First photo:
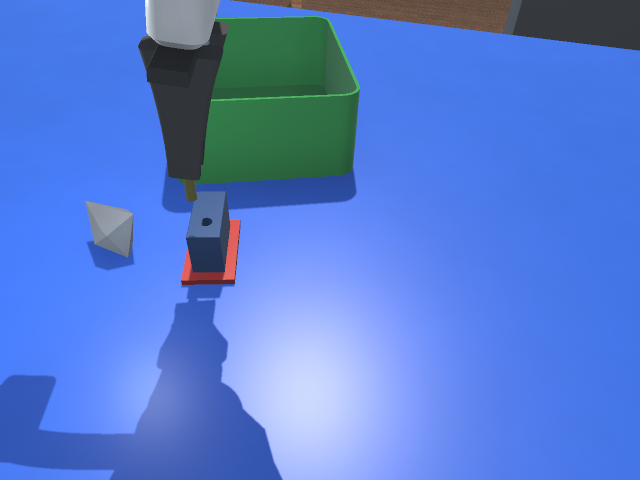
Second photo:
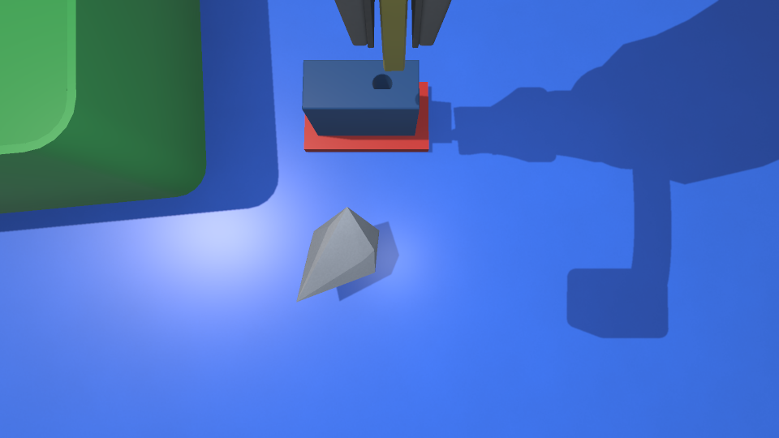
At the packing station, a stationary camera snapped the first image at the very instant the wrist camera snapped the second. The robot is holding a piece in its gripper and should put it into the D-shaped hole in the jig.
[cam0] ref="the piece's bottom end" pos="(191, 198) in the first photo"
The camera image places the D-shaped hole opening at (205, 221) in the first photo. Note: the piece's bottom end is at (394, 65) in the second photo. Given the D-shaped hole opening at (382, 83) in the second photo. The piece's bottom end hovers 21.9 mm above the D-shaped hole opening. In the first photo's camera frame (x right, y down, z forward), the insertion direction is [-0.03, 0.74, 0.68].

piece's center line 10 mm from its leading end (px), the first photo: (188, 184)
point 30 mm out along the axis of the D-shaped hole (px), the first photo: (199, 182)
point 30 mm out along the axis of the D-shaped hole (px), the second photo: (379, 34)
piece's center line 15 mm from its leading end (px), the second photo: (393, 35)
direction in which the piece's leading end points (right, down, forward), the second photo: [0.01, 0.12, 0.99]
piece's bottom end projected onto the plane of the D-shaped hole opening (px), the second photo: (393, 96)
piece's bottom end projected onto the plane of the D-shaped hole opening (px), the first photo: (196, 226)
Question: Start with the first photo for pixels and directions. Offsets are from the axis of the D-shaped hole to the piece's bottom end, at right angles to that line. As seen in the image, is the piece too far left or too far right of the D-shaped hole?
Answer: Too far left
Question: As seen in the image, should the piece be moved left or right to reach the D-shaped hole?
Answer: Right
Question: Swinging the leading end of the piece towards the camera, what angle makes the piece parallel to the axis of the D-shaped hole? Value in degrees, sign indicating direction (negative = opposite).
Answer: 0
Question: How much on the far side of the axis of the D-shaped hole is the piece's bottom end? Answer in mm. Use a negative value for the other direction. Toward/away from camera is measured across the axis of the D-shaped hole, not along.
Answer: -3.2
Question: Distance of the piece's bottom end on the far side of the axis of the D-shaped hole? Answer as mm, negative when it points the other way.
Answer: -3.2
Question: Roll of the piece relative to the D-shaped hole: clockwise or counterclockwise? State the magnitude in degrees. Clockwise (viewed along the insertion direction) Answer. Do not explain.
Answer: 0°
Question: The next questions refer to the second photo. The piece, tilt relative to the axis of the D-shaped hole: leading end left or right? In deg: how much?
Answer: 0°
